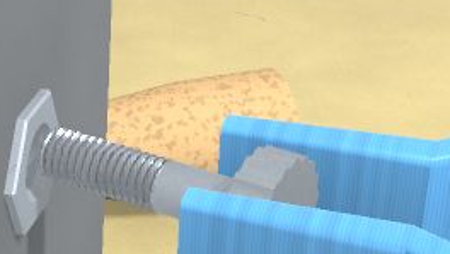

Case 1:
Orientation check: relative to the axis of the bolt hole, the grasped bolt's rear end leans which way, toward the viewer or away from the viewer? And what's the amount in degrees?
14° toward
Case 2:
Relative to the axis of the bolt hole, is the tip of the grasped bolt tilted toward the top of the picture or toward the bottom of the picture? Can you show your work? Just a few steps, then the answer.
Tip at (52, 151)
20 mm back along its center line: (170, 188)
If it were straight, that would be at (184, 173)
The difference has a component of 17.1 px toward the bottom of the picture
At about 7.01 px/mm, that's 17.1 / 7.01 = 2.4 mm
Its rear end leans asin(2.4 / 20) = 7° that way, so its tip points toward the top of the picture
Final answer: Up
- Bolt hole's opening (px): (38, 162)
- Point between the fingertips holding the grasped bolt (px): (202, 206)
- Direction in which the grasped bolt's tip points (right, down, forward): [-0.83, -0.28, 0.49]
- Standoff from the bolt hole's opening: 1.1 mm
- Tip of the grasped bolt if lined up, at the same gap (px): (46, 164)
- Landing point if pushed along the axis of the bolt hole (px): (45, 150)
